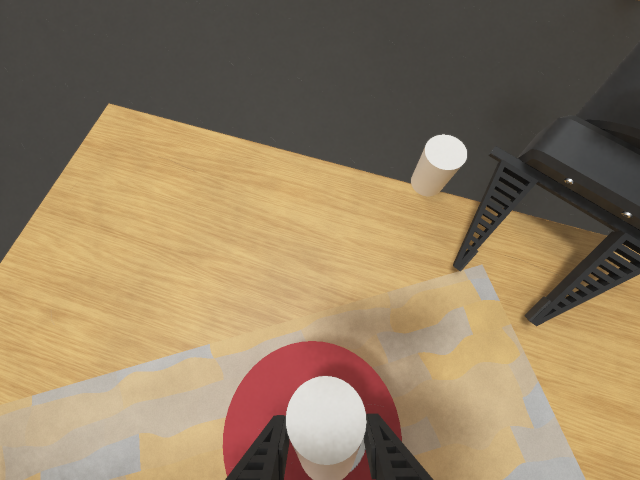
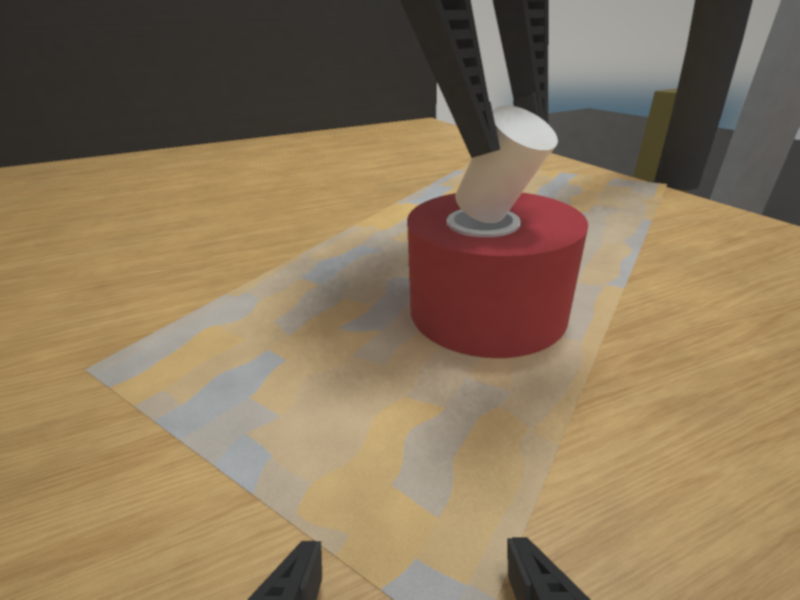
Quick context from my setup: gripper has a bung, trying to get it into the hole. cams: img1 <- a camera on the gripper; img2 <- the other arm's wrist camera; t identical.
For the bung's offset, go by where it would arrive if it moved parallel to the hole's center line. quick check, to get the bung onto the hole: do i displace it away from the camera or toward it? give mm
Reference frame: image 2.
toward the camera, 3.8 mm

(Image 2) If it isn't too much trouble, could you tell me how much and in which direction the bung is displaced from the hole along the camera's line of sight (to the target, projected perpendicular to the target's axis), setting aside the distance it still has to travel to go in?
3.8 mm away from the camera

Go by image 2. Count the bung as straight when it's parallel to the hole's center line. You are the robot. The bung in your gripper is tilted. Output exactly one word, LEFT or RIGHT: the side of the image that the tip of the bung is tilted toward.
LEFT

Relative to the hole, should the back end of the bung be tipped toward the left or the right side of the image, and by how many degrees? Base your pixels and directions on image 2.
Toward the left side, 22 degrees

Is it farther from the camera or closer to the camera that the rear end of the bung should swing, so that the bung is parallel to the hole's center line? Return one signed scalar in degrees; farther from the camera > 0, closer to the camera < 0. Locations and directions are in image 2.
18

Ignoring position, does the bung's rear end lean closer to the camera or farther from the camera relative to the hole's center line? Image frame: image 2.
closer
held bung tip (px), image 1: (326, 448)
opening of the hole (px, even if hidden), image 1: (330, 435)
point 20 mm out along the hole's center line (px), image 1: (331, 448)
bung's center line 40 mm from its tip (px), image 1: (325, 418)
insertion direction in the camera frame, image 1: [0.03, 0.32, 0.95]
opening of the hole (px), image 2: (483, 219)
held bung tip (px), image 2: (480, 203)
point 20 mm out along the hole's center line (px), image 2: (485, 178)
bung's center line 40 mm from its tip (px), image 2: (521, 132)
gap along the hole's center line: 0.66 cm
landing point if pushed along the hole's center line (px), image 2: (479, 216)
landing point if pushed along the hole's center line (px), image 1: (326, 443)
